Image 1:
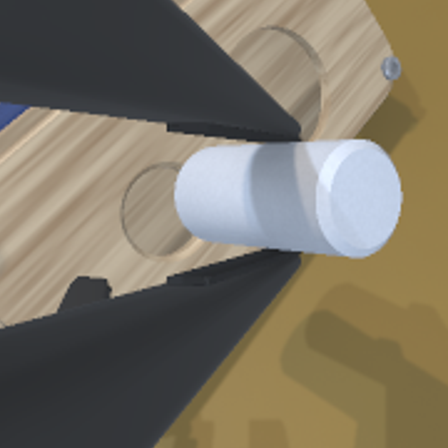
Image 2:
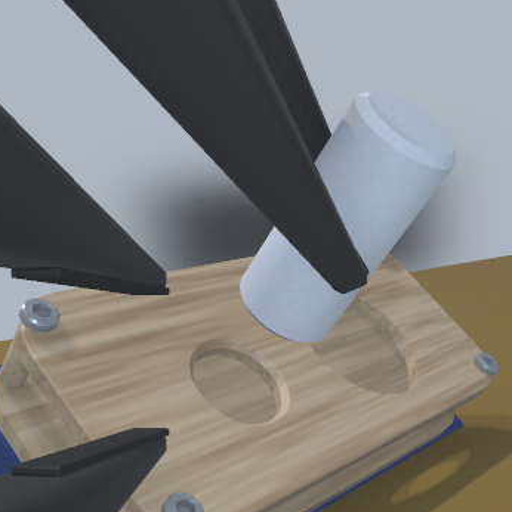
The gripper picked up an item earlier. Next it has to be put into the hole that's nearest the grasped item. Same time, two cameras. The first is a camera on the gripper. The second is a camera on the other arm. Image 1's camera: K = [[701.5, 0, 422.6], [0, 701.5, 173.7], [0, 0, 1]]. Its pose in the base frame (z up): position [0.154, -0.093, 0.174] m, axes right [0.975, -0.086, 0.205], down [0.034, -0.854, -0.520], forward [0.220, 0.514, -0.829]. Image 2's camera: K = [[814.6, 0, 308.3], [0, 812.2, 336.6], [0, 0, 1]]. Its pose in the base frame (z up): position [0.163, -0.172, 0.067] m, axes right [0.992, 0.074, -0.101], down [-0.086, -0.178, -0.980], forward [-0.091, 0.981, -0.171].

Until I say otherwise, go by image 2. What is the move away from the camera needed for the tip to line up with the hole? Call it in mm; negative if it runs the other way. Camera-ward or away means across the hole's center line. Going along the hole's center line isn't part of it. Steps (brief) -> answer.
Image 2: tip at (282, 309), hole at (240, 380)
Image 1: tip at (214, 194), hole at (170, 211)
Let g be the gap along the axis, d the offset away from image 2's camera, and s the offset to the right in image 2
s ≈ -1.3 mm
In image 2 it looks 15.4 mm out along the axis: 0.77 g + 0.64 d = 15.4
In image 1 it looks -4.1 mm across the axis (down is positive): -0.96 d + 0.27 s = -4.1
Solving: g = 16.8 mm, d = 3.9 mm
=> -3.9

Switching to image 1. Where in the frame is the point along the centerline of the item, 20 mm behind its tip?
(276, 195)

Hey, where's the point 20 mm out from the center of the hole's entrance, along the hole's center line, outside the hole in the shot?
(222, 215)

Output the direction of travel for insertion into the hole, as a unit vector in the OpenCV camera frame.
[-0.76, 0.00, 0.65]

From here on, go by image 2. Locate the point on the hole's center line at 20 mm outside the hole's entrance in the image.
(289, 311)

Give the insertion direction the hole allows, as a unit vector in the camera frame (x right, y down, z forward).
[-0.49, 0.66, 0.57]

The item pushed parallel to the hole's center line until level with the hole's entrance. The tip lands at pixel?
(242, 366)

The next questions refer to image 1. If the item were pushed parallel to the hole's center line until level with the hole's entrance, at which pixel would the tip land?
(170, 192)
